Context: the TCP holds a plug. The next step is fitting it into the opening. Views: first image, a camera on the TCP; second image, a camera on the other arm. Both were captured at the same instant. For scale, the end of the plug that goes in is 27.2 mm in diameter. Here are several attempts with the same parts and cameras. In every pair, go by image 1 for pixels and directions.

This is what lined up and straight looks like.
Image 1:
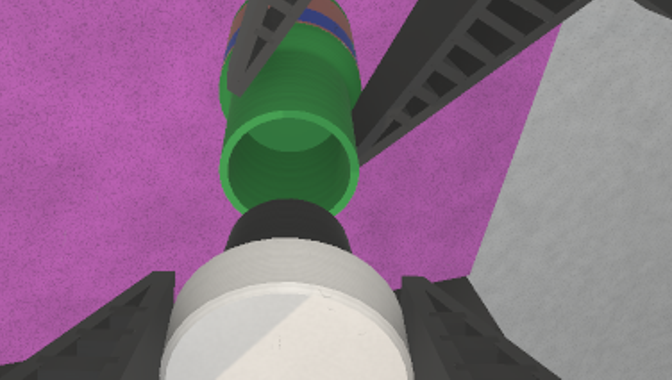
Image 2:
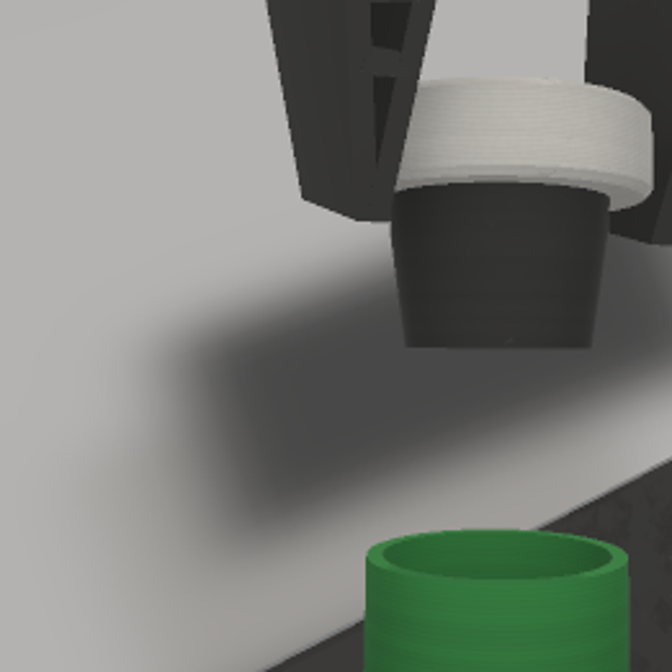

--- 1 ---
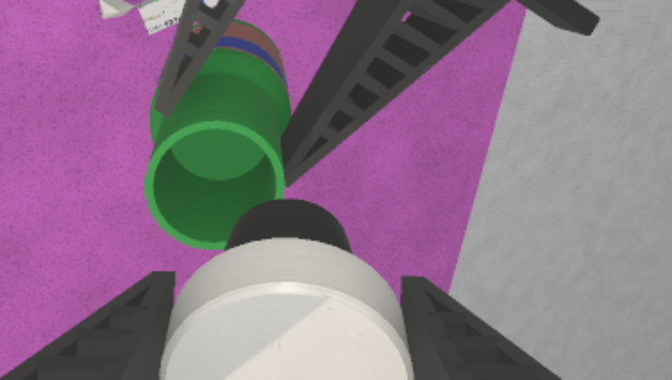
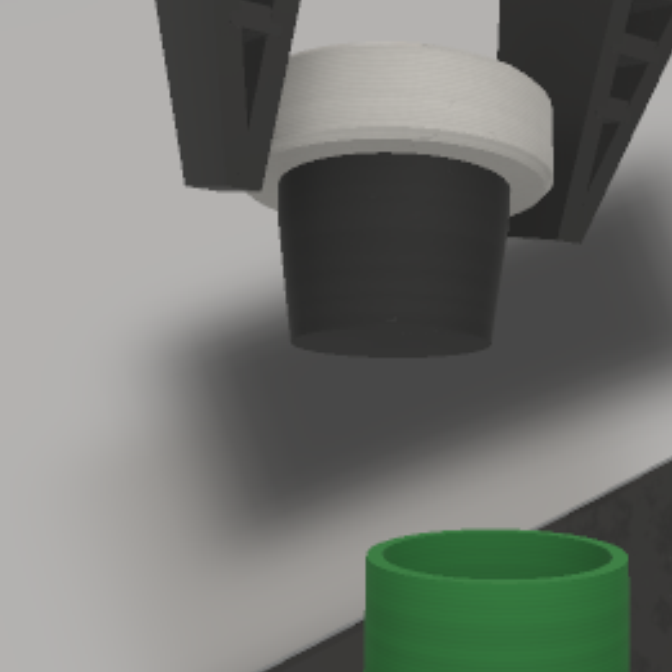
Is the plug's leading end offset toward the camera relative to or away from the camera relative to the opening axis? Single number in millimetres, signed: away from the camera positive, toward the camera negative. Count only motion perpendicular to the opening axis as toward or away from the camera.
-0.2
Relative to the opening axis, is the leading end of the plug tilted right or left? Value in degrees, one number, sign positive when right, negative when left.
+4
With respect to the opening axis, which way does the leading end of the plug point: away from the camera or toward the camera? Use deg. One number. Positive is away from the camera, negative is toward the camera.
-7

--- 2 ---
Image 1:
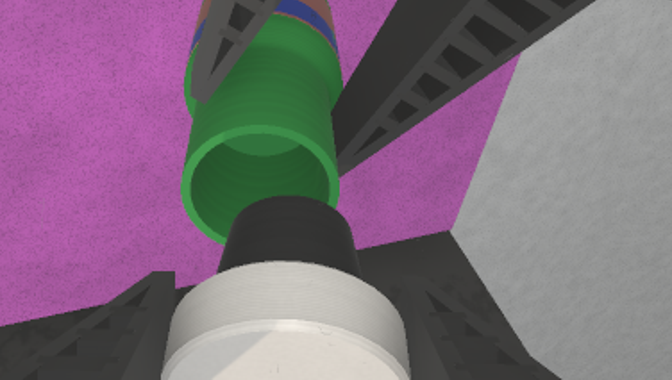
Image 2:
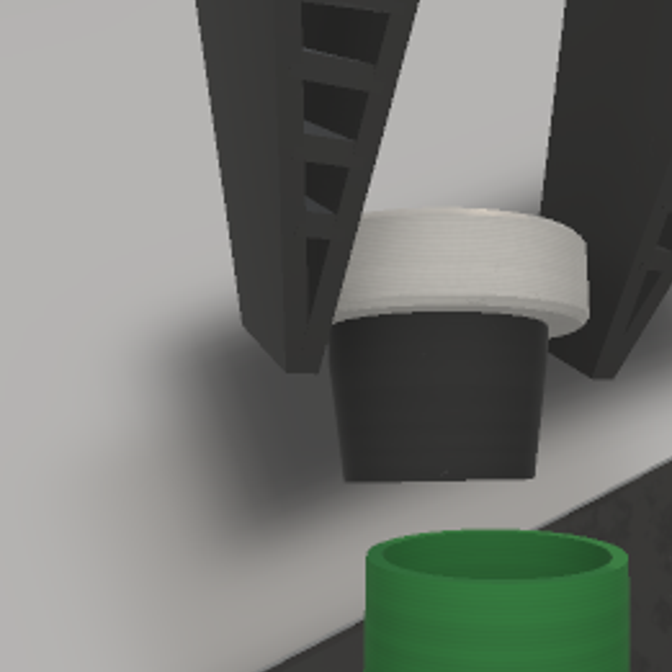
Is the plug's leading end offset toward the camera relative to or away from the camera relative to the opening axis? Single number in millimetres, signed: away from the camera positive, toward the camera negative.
+3.8
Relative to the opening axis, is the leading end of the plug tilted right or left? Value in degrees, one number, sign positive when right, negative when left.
+3
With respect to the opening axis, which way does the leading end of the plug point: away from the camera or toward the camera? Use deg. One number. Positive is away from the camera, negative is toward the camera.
-7

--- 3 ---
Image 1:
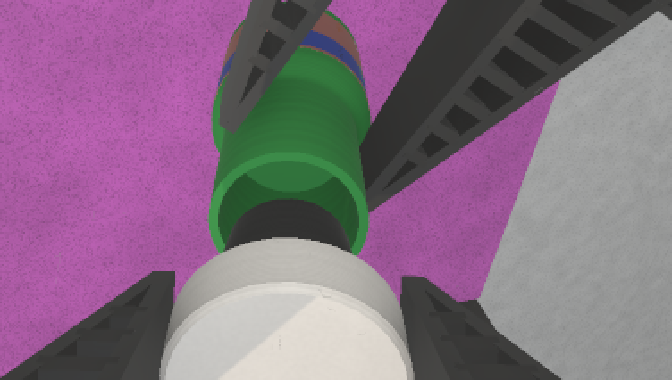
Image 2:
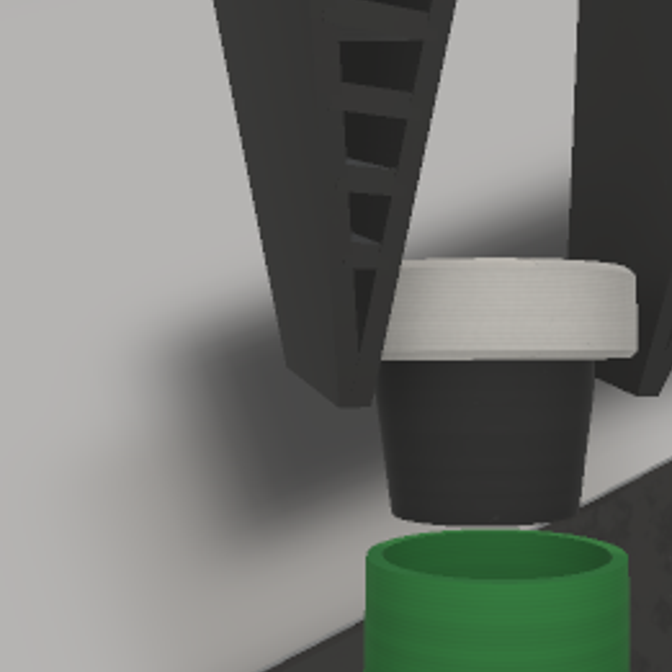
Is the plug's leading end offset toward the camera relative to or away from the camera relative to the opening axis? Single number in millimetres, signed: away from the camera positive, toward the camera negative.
+2.6
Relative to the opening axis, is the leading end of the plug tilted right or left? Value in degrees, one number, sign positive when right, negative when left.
-1
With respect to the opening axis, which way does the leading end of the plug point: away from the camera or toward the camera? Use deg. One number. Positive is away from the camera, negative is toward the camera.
-1

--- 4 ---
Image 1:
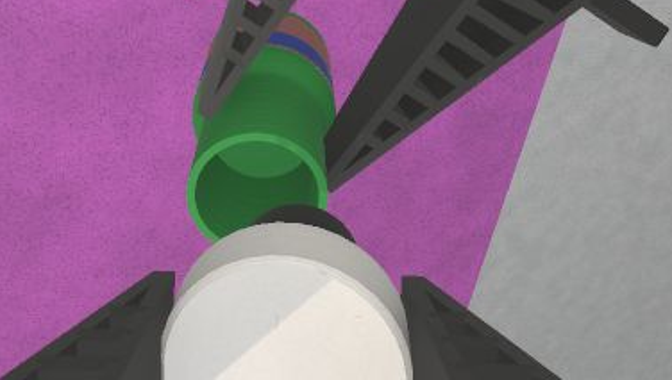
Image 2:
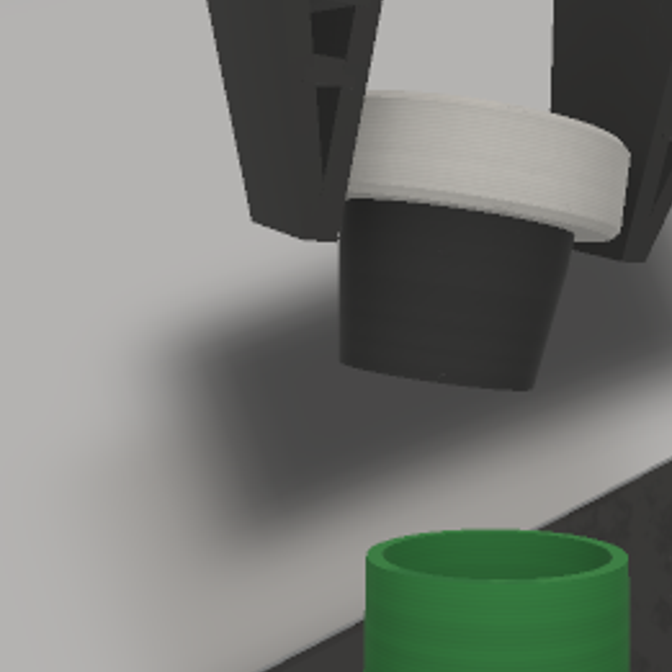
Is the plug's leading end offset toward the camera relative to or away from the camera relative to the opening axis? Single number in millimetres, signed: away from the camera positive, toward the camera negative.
-1.1
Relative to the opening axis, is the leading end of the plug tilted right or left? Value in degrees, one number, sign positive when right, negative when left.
+5
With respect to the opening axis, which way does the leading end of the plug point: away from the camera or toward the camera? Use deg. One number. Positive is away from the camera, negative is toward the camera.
+6
